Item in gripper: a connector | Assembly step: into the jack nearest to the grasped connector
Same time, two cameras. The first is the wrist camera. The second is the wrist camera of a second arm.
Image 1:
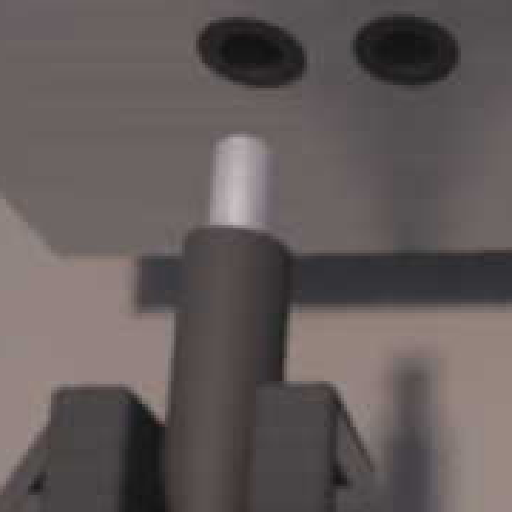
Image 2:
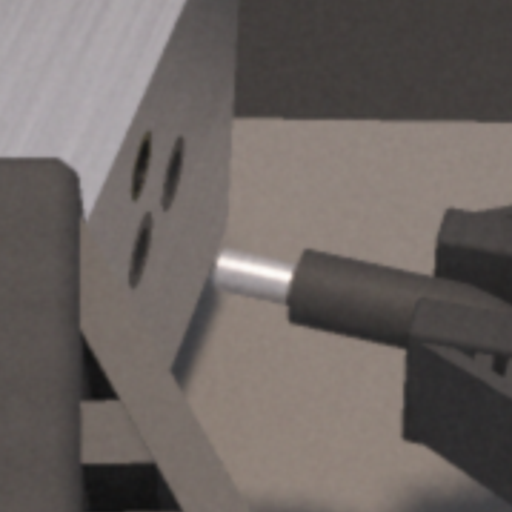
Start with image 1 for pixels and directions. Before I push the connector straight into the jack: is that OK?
Yes. It's lined up and straight, so push it straight in.
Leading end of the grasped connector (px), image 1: (247, 147)
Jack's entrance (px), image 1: (252, 54)
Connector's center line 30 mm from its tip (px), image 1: (222, 451)
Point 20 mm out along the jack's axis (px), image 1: (243, 246)
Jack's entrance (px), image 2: (140, 250)
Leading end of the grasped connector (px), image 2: (215, 267)
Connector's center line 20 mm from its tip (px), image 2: (367, 301)
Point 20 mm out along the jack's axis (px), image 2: (292, 284)
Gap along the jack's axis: 9.9 mm
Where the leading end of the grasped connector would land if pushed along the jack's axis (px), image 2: (140, 250)
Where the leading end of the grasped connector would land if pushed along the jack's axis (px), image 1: (252, 54)

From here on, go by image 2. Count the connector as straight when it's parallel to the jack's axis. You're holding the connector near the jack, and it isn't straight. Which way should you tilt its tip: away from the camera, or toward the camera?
toward
